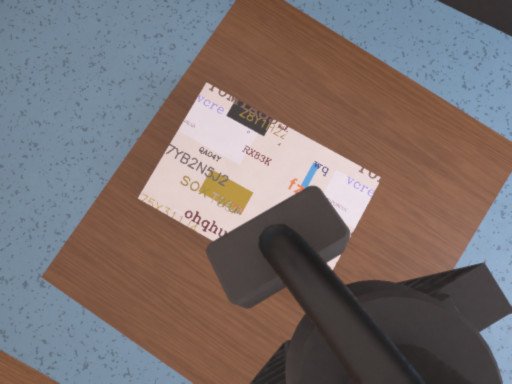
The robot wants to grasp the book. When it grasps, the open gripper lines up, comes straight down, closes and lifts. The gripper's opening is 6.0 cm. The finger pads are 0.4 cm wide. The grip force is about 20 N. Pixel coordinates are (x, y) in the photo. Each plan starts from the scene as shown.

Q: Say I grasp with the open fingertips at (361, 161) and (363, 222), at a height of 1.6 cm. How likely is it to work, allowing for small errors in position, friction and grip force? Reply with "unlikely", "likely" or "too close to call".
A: unlikely

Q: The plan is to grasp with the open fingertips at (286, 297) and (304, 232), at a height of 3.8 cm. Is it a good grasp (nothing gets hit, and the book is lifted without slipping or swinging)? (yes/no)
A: no
